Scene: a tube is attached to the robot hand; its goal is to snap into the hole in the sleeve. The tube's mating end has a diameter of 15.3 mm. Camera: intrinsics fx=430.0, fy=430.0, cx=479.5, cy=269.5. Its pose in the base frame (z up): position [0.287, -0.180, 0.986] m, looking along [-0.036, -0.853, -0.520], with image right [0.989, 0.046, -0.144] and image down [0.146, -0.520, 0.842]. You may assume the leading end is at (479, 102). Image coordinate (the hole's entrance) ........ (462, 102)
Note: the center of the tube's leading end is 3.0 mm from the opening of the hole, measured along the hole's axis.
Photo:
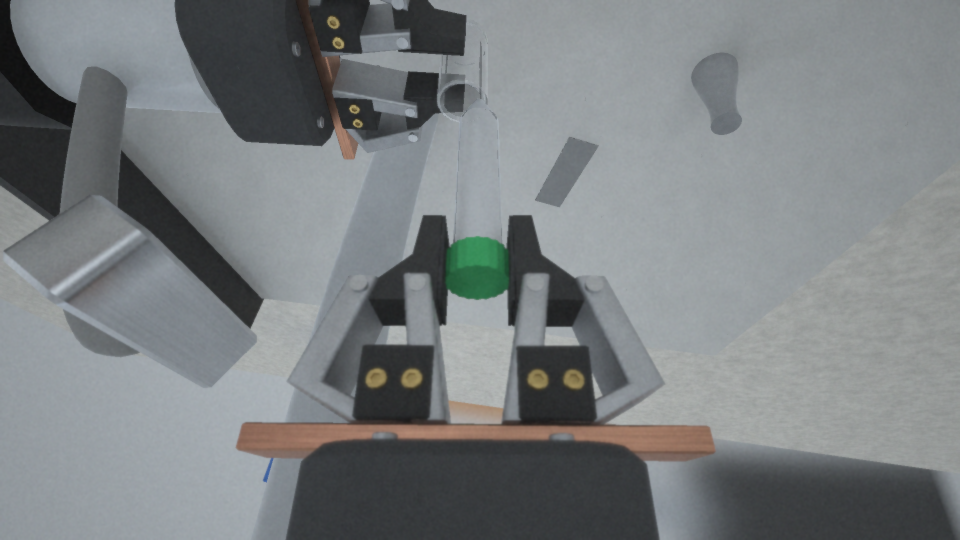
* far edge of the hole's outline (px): (462, 118)
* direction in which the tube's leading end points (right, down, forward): [0.01, -0.83, 0.56]
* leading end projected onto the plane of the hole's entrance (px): (479, 97)
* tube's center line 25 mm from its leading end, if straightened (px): (478, 146)
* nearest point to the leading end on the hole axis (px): (461, 107)

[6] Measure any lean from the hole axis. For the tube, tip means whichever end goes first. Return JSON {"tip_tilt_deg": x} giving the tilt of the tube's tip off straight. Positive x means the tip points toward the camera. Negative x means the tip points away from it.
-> {"tip_tilt_deg": -2.6}

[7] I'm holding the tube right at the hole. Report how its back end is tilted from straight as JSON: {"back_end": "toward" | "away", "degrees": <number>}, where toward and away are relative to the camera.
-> {"back_end": "toward", "degrees": 2.6}

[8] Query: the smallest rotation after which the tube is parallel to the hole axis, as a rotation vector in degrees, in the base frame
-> [3, 0, 0]

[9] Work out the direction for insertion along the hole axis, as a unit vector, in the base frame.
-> [-0.14, 0.00, -0.99]

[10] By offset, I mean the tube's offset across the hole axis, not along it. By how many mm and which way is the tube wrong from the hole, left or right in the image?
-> 7 mm right

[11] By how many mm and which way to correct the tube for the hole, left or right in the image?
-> 7 mm left

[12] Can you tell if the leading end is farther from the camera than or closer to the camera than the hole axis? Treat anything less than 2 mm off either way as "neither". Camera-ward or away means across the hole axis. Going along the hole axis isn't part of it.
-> closer

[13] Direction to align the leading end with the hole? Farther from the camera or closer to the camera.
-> farther
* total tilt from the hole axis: 2.6 degrees
